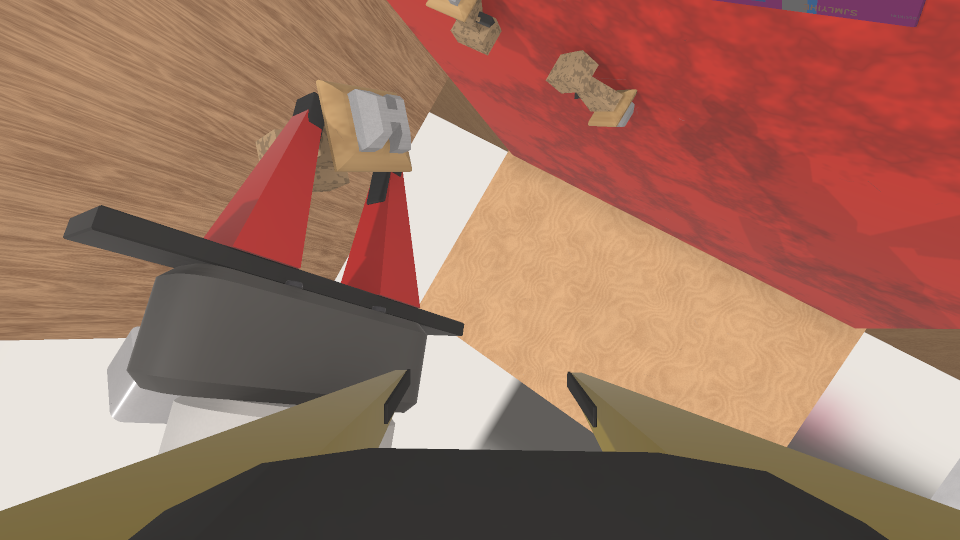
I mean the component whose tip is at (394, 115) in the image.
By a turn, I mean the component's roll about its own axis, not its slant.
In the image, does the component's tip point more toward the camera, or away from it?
Toward
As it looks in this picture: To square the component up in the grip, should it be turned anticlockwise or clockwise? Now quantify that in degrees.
25° clockwise
